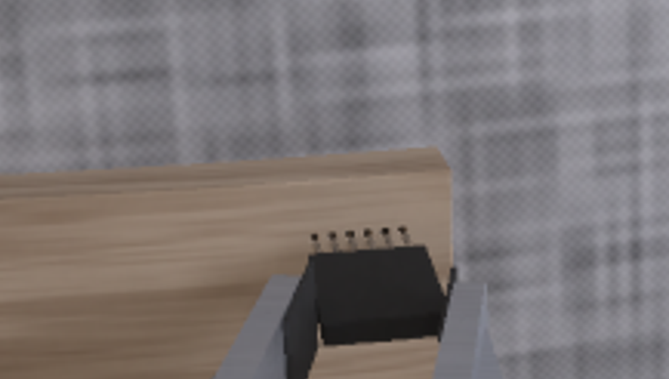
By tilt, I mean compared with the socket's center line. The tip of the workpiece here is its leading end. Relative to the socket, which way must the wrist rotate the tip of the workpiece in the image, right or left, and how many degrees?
Left, 2 degrees
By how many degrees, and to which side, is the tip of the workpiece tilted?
2° to the right
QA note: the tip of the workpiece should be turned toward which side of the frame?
Left
